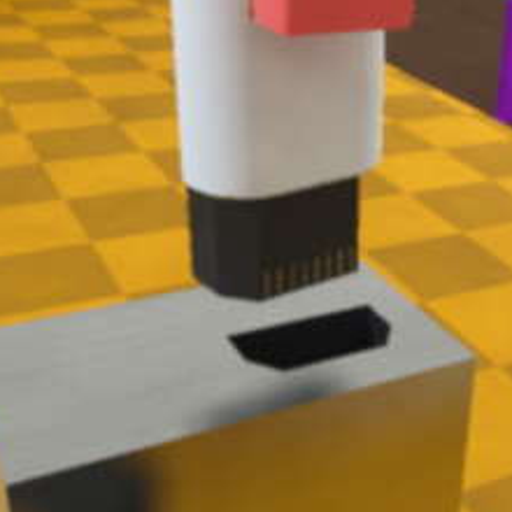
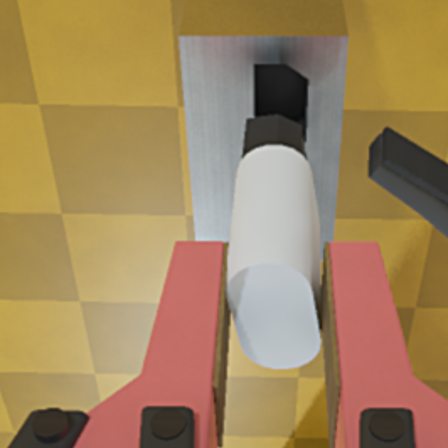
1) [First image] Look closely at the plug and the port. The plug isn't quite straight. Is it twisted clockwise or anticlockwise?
anticlockwise
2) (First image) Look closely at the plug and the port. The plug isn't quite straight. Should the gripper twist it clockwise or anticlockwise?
clockwise
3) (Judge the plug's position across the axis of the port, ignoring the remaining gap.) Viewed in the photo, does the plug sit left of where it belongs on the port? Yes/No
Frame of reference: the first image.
Yes
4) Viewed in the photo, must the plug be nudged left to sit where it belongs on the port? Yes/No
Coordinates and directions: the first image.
No
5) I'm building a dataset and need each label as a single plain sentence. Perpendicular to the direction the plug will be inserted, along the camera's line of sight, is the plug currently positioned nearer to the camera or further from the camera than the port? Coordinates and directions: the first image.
It is positioned nearer to the camera.
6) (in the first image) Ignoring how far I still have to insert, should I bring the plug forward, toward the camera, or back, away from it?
I should bring it back.
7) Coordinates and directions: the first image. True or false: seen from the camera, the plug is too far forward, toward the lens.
True
